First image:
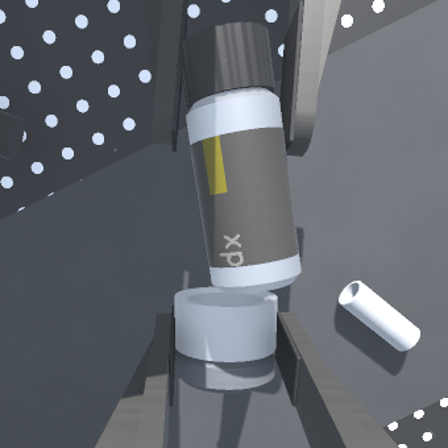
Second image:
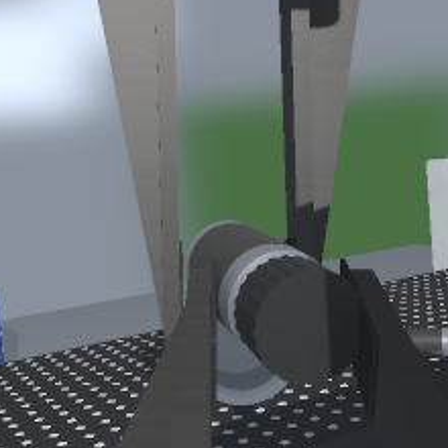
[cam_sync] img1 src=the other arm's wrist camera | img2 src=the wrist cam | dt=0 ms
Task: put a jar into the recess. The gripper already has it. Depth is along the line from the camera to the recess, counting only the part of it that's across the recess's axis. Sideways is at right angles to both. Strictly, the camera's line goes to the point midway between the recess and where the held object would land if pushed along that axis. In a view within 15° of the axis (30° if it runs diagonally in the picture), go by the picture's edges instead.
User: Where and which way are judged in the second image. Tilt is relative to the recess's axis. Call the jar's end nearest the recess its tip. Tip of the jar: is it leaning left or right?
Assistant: Left.
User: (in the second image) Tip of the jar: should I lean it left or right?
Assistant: Right.
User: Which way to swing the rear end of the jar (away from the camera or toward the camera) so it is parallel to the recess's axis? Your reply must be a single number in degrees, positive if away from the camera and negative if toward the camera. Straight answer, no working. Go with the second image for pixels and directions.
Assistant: -4
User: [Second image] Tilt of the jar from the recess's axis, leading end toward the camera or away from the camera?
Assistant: Toward
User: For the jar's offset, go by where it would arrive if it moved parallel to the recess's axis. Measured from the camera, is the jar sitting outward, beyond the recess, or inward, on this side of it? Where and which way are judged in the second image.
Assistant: Inward
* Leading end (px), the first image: [257, 285]
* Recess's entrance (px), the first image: [225, 295]
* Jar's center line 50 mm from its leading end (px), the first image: [224, 59]
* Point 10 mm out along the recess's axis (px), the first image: [226, 260]
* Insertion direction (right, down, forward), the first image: [0.00, 0.99, 0.16]
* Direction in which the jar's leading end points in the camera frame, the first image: [0.16, 0.98, 0.15]
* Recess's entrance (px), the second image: [243, 349]
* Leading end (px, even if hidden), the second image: [225, 262]
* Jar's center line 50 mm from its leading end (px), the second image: [303, 321]
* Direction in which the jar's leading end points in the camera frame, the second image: [-0.23, -0.12, 0.97]
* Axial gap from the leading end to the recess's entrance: 7.2 mm
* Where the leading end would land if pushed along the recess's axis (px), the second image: [222, 256]
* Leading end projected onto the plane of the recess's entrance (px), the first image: [256, 315]
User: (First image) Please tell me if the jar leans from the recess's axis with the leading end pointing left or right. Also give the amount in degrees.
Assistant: Right, 9°
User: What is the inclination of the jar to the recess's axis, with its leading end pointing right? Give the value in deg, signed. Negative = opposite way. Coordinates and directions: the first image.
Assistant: 9
